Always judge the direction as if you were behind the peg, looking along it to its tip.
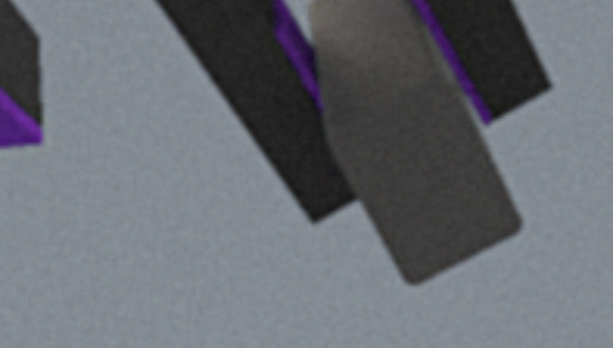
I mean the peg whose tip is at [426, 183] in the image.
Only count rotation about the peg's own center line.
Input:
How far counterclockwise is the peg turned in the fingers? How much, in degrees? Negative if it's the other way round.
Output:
2
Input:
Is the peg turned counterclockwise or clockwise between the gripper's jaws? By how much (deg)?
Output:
2° counterclockwise
